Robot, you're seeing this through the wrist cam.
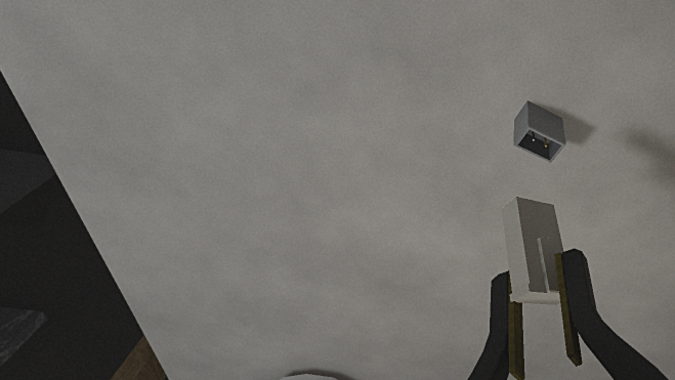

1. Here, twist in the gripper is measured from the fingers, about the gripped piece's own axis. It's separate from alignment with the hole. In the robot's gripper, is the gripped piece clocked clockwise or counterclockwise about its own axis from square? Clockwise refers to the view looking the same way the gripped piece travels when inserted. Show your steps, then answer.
Across its tip, its midline runs from [508, 202] to [545, 209]
Square in the fingers, that would run from [517, 197] to [536, 214]
So it's rolled about 30° counterclockwise
Answer: Counterclockwise
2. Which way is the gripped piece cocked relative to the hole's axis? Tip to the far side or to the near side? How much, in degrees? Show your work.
Tip at [527, 206]
20 mm back along its center line: [538, 267]
If it were straight, that would be at [528, 257]
The difference has a component of 13.9 px to the far side
At about 2.24 px/mm, that's 13.9 / 2.24 = 6.2 mm
Its rear end leans asin(6.2 / 20) = 18° that way, so its tip points to the near side
Answer: Near side, 18°
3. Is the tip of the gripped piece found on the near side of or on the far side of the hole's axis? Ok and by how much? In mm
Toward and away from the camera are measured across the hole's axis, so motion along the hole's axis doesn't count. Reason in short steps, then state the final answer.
Tip at [527, 206], hole at [539, 145]
Gap along the axis ≈ 40.4 mm
Pushed straight in, it lands at [526, 133]
Its miss has a component of 12.1 px to the near side
Scale that way ≈ 1.98 px/mm
Offset = 12.1 / 1.98 = 6.1 mm
Answer: Near side, 6.1 mm
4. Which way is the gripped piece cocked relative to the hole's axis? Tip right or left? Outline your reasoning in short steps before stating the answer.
Tip at [527, 206]
20 mm back along its center line: [538, 267]
If it were straight, that would be at [528, 257]
The difference has a component of 8.9 px right
At about 3.46 px/mm, that's 8.9 / 3.46 = 2.6 mm
Its rear end leans asin(2.6 / 20) = 7° that way, so its tip points left
Answer: Left
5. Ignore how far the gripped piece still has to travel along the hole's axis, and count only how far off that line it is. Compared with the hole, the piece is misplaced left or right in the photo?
Left
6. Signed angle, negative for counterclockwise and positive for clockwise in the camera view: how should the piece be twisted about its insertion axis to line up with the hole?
-3°
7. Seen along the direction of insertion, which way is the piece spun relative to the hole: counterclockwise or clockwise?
It's spun clockwise.
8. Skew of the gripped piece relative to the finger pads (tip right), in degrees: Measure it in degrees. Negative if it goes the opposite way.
2
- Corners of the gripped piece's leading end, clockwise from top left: [501, 208], [516, 195], [553, 204], [538, 215]
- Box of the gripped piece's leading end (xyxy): [501, 195, 553, 215]
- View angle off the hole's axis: 37°
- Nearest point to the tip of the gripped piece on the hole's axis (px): [544, 218]
